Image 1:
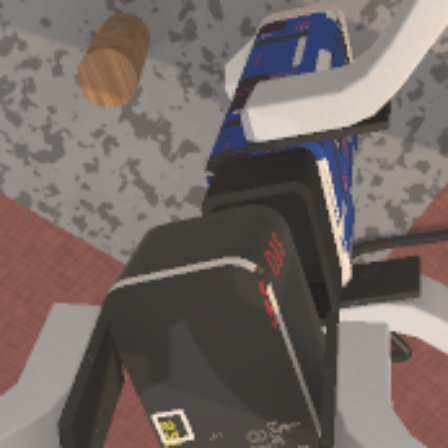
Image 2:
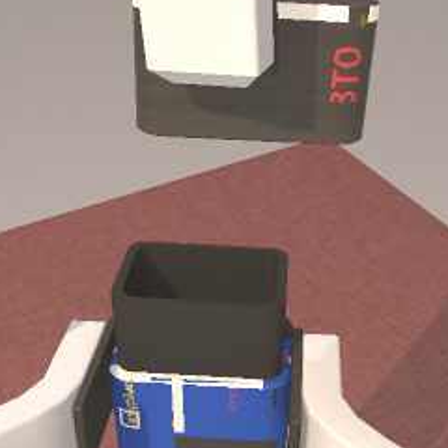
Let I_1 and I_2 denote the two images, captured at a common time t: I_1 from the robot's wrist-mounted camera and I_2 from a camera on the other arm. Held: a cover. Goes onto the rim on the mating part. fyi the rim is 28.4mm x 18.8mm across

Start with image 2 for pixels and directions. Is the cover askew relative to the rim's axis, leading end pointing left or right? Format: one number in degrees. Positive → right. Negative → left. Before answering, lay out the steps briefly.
Leading end at [249, 117]
10 mm back along its center line: [253, 47]
If it were straight, that would be at [251, 48]
The difference has a component of 2.2 px right
At about 7.15 px/mm, that's 2.2 / 7.15 = 0.3 mm
Its rear end leans asin(0.3 / 10) = 2° that way, so its leading end points left
Final answer: -2

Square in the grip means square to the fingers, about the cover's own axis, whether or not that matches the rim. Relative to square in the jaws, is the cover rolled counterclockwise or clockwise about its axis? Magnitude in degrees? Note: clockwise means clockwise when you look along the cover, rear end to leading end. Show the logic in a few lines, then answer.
Across its leading end, its midline runs from [142, 112] to [355, 122]
Square in the fingers, that would run from [151, 102] to [354, 133]
So it's rolled about 19° counterclockwise
Final answer: 19° counterclockwise

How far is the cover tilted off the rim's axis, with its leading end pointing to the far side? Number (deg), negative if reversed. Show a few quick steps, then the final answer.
If it were straight, the cover would be seen about 70° from end-on
It's seen about 73° from end-on
Its rear end leans 73 - 70 = 3° to the far side, so its leading end points to the near side
Final answer: -3
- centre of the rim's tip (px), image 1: [271, 263]
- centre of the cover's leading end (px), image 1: [240, 311]
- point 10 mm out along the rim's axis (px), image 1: [266, 293]
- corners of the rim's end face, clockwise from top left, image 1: [197, 198], [307, 178], [342, 325], [239, 340]
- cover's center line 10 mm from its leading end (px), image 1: [226, 348]
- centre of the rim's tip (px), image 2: [203, 272]
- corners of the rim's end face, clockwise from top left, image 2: [131, 240], [288, 248], [285, 309], [106, 299]
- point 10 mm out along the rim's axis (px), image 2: [202, 220]
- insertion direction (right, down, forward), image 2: [-0.03, 0.82, 0.57]
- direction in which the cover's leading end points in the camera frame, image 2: [-0.06, 0.86, 0.51]
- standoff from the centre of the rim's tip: 27.3 mm
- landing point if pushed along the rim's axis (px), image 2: [246, 274]
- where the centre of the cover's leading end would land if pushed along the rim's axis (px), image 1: [260, 226]

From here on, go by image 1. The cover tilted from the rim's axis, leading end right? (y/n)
yes
